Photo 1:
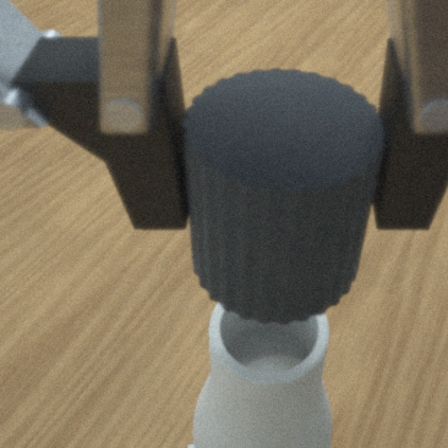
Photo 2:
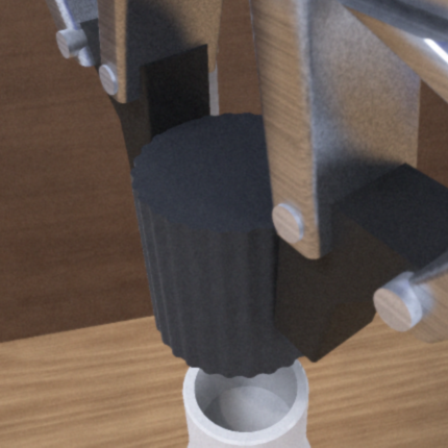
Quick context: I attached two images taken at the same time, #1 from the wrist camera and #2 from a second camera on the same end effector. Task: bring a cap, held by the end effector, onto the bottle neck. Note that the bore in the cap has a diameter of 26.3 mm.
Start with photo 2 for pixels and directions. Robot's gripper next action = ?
It's lined up and straight, so push it straight on.
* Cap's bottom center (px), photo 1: [275, 252]
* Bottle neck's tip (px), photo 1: [269, 326]
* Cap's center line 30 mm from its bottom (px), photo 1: [284, 121]
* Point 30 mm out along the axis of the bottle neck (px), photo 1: [275, 228]
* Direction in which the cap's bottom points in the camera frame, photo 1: [-0.05, 0.77, 0.64]
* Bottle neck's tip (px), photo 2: [245, 384]
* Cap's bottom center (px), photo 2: [241, 305]
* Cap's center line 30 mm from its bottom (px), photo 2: [235, 164]
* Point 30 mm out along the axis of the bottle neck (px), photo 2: [241, 278]
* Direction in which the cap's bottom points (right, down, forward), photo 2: [0.03, 0.80, 0.61]
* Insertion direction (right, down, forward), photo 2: [0.03, 0.79, 0.61]
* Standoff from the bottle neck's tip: 23 mm
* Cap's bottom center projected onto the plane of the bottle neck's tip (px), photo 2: [244, 384]
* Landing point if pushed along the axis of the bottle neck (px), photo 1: [270, 325]
